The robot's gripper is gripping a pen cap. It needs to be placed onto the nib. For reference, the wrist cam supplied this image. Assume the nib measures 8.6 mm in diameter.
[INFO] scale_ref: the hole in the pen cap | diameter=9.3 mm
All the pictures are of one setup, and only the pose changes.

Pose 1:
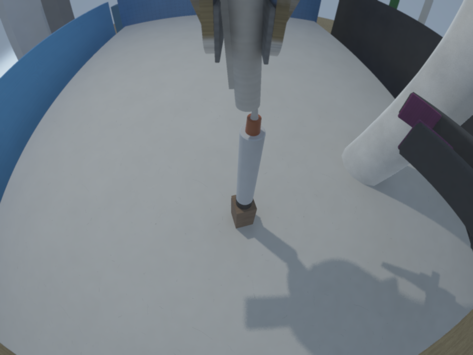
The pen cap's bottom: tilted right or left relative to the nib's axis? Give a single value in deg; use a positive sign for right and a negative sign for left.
+4
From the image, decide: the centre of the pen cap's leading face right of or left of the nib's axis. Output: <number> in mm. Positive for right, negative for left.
-4.0
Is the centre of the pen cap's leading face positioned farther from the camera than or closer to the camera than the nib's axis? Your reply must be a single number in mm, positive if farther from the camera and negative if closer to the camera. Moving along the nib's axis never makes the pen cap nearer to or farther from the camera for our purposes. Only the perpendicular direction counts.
-1.5
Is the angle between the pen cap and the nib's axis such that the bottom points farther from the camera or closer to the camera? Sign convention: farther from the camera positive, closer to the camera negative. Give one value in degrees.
+6
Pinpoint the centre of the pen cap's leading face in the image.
(247, 103)

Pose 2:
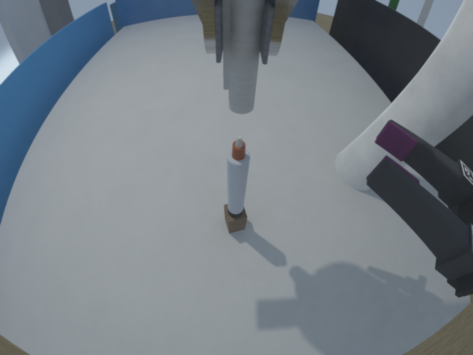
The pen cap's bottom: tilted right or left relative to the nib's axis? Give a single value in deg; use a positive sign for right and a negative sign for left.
0
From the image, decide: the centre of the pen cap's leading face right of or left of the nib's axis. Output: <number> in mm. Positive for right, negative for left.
0.0
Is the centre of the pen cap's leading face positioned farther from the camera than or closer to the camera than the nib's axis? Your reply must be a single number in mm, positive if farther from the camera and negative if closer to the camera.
0.0
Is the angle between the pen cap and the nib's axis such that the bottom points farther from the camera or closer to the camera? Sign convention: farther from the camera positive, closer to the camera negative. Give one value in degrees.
0
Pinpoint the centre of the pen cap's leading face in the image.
(241, 106)

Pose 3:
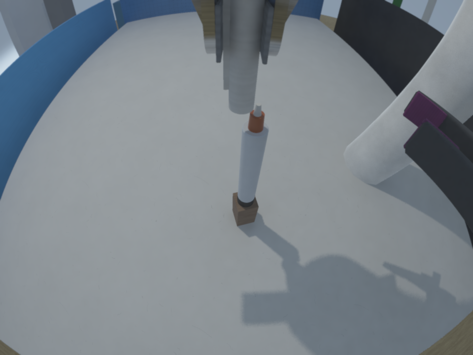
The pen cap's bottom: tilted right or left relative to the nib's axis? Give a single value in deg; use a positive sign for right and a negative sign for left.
0
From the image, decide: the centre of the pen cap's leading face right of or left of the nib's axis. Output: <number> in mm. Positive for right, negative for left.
-8.3
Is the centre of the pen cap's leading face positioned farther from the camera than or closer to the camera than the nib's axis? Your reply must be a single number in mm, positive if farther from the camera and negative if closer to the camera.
-3.5
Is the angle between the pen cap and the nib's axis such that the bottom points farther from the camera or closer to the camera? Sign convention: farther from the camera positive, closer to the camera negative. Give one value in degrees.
0
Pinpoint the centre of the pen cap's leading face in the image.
(241, 106)

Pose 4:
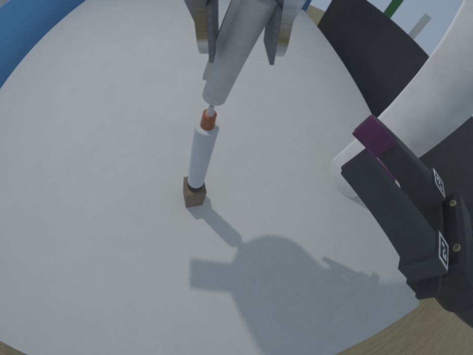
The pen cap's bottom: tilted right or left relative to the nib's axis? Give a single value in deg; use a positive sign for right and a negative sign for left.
-6
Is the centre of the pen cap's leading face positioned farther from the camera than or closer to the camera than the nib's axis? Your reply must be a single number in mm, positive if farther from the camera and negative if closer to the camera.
-0.2
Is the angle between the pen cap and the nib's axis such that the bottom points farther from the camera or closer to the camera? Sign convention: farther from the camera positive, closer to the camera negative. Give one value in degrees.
+3
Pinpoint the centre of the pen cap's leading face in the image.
(213, 96)

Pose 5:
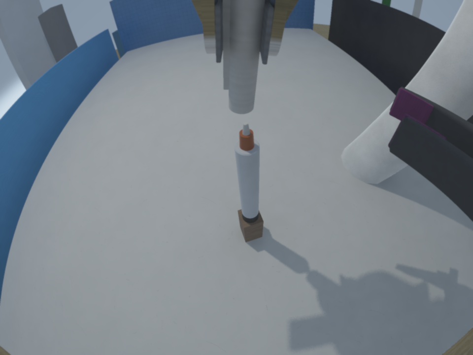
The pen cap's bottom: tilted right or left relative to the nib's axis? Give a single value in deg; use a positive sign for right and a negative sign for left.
-6
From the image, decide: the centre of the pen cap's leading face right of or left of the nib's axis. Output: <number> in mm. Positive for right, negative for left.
-1.7
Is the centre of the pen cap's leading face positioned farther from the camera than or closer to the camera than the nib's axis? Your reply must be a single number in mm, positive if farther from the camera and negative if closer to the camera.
-1.5
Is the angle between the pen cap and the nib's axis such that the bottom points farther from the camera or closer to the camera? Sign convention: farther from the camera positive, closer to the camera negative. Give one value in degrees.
+6
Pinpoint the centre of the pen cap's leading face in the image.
(241, 106)

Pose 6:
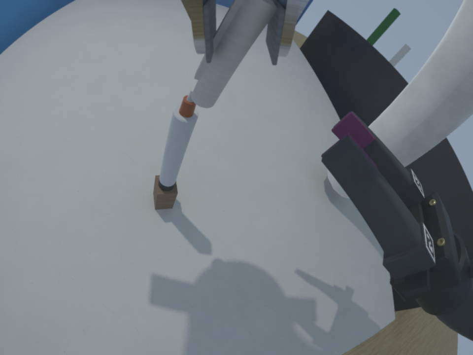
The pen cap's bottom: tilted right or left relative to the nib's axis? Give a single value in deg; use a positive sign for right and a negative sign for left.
-5
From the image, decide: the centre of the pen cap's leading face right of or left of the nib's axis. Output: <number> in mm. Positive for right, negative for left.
+6.0
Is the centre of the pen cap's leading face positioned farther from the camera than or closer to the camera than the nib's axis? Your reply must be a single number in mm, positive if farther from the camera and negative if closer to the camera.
-8.2
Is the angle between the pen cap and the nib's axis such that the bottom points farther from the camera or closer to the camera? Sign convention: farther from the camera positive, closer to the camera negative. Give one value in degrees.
+2
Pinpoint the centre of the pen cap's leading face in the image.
(202, 99)

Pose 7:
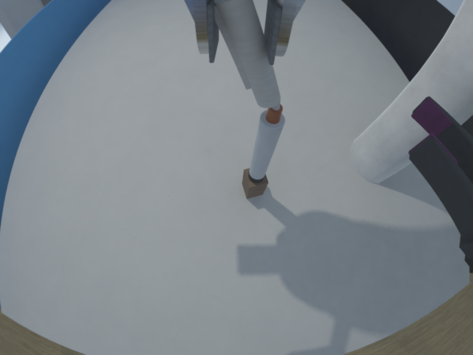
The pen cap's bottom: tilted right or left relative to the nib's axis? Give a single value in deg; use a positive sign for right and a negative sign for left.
+20
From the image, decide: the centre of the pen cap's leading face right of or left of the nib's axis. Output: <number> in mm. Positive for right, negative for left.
-4.5
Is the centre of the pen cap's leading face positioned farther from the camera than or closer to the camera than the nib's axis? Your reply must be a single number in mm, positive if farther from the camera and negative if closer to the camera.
-3.9
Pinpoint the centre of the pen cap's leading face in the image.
(268, 99)

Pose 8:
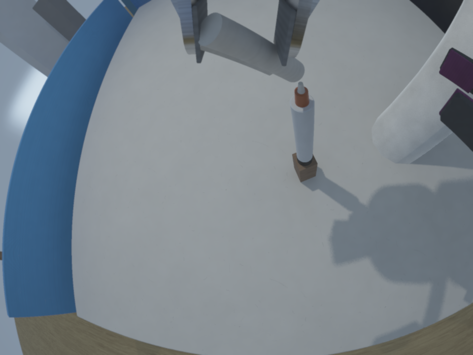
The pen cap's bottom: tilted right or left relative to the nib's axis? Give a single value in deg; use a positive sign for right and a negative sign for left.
+25
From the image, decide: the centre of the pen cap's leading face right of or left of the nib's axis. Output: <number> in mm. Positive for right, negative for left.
-2.6
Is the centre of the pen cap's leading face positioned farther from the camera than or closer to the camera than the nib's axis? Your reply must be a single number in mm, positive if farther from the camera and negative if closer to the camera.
+2.5
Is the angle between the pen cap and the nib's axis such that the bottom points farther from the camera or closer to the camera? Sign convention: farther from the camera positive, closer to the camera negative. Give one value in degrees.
+24
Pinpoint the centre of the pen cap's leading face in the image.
(294, 71)
